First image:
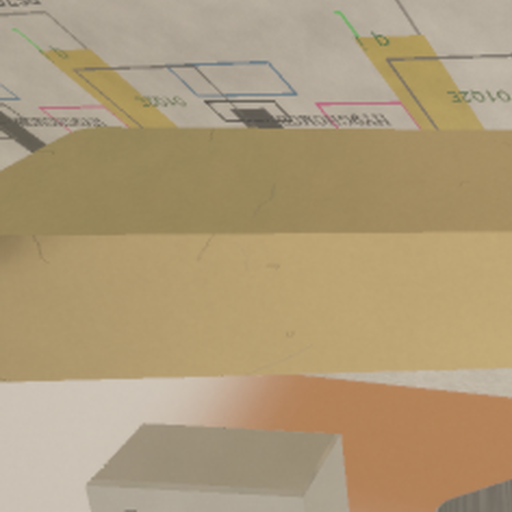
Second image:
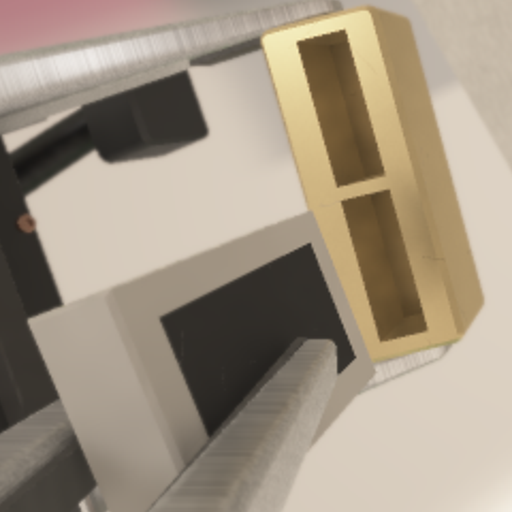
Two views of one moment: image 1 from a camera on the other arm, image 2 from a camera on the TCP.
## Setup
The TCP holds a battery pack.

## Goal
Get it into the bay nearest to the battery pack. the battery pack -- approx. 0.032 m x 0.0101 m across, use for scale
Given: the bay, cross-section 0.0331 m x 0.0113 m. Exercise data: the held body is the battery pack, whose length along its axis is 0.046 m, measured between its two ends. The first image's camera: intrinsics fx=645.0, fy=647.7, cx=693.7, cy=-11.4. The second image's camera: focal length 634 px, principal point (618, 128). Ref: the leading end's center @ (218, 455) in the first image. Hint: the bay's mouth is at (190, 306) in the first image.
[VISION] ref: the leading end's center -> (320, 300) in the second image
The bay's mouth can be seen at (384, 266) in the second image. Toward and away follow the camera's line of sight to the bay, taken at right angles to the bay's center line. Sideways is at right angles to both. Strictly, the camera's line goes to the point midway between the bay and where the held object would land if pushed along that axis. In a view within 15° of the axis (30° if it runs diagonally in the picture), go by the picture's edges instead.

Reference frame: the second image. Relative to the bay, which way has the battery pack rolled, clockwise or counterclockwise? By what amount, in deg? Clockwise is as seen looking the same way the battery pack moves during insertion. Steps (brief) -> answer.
Across its leading end, its midline runs from (288, 221) to (351, 377)
Matched to the bay, that would run from (297, 218) to (342, 379)
So it's rolled about 6° counterclockwise
Answer: 6 deg counterclockwise
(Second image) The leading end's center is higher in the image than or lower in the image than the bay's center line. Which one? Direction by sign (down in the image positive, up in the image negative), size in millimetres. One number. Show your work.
Leading end at (320, 300), bay at (384, 266)
Gap along the axis ≈ 25.7 mm
Pushed straight in, it lands at (375, 260)
Its miss has a component of 5.3 px up in the image
Scale that way ≈ 4.42 px/mm
Offset = 5.3 / 4.42 = 1.2 mm
Answer: -1.2
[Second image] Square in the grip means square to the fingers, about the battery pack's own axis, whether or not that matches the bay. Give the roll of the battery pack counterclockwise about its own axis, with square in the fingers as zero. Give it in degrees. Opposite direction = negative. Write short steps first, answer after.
Across its leading end, its midline runs from (288, 221) to (351, 377)
Square in the fingers, that would run from (319, 216) to (320, 382)
So it's rolled about 21° counterclockwise
Answer: 21
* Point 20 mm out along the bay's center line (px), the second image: (344, 296)
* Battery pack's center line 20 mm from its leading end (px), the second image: (256, 345)
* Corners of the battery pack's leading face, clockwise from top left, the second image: (266, 229), (311, 213), (373, 369), (328, 385)
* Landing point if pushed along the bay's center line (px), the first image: (195, 314)
